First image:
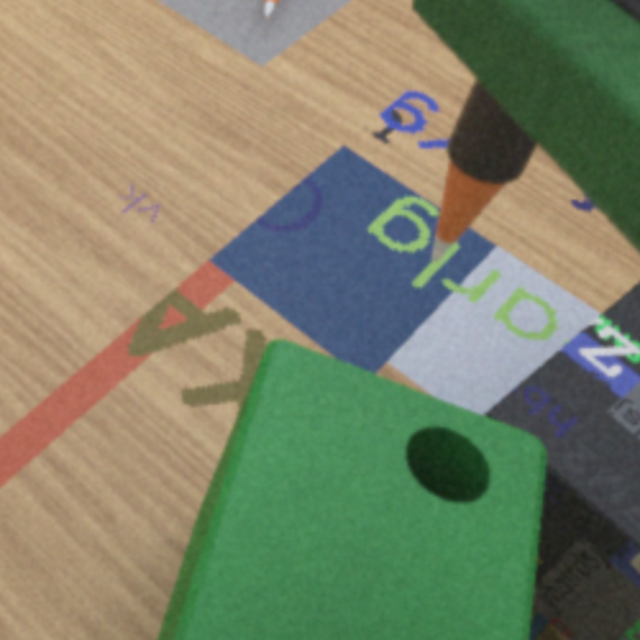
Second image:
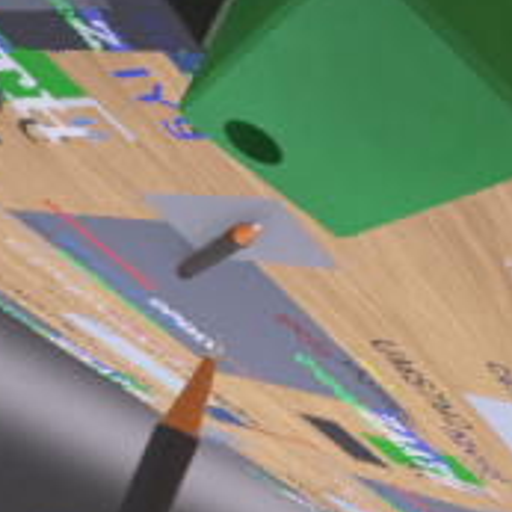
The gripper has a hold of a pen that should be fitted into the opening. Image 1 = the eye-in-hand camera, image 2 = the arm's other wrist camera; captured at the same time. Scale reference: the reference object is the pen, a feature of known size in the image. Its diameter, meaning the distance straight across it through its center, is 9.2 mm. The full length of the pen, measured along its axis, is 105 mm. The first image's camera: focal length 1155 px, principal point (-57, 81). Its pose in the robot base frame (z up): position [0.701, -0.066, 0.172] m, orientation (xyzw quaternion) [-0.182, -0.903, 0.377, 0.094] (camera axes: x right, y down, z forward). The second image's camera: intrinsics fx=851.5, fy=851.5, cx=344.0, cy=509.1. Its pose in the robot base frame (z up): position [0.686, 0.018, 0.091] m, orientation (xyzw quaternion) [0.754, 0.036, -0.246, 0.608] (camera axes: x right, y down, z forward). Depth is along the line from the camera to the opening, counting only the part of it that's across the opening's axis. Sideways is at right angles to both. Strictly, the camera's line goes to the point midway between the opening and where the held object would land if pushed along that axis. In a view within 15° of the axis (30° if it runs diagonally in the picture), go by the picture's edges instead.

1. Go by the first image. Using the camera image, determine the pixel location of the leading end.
(435, 259)
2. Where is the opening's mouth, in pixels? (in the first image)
(447, 463)
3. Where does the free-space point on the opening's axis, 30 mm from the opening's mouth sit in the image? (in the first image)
(524, 352)
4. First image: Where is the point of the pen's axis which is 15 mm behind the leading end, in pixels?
(469, 189)
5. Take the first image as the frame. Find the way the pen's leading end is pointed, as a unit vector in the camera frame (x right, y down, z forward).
[0.01, 0.71, 0.71]
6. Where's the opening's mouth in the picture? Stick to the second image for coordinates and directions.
(253, 143)
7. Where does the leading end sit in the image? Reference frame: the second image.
(221, 335)
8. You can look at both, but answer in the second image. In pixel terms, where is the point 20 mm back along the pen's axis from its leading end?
(181, 426)
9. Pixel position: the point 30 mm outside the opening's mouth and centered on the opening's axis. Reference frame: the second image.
(183, 279)
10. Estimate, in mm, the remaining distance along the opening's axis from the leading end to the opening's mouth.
33.0 mm
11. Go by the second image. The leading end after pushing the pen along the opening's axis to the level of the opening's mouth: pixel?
(291, 195)
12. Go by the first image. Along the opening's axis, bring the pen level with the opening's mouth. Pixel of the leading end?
(366, 387)
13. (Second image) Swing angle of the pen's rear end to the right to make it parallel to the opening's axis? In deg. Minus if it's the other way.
-2
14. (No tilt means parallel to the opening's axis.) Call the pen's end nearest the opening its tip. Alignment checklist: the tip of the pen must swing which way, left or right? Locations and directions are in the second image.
right
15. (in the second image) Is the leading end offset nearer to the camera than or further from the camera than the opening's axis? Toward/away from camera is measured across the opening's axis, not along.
further
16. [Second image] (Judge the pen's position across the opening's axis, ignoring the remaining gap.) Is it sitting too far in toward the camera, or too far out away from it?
Too far out away from it
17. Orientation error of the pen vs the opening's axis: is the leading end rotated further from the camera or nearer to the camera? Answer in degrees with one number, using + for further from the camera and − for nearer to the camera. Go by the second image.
1
